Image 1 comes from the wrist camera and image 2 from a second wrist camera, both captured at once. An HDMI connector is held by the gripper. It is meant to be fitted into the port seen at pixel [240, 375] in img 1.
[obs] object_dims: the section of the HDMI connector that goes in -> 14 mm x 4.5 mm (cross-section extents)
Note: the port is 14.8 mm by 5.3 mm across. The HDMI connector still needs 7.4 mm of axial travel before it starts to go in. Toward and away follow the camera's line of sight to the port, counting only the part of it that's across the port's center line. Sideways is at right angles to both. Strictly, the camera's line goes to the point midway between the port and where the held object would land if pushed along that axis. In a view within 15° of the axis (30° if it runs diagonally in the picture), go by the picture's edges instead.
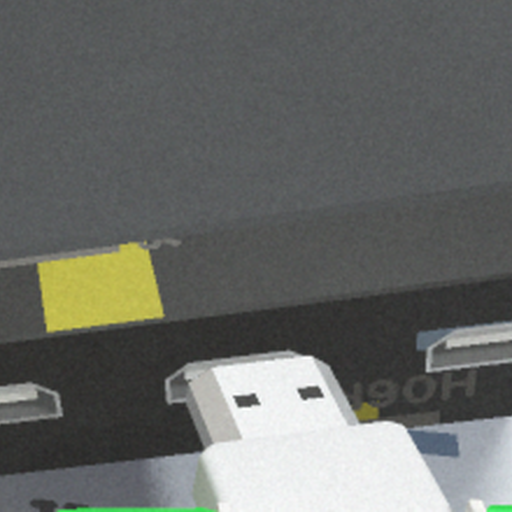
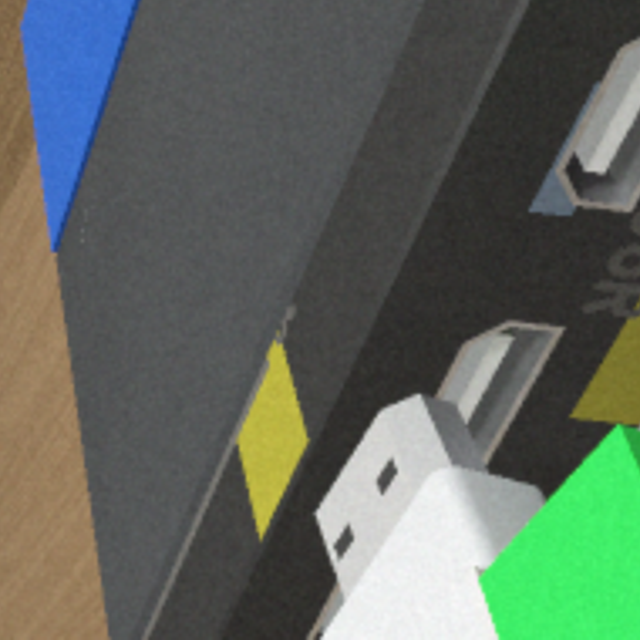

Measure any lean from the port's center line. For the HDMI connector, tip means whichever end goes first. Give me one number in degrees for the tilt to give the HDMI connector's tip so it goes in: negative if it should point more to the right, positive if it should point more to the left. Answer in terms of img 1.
-7°
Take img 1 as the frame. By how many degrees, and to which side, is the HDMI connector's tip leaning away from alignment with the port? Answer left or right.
7 degrees, left
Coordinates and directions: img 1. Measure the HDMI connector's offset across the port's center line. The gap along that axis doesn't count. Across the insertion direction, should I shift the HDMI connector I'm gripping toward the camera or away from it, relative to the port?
I should shift it away from the camera.
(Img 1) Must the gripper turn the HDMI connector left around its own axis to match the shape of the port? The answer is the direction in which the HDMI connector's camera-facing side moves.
Yes
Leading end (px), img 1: (257, 375)
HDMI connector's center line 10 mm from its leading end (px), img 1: (300, 466)
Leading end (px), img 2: (376, 467)
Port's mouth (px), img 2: (480, 396)
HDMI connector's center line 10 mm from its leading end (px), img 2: (424, 589)
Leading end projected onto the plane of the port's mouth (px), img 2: (349, 379)
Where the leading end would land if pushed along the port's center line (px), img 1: (239, 314)
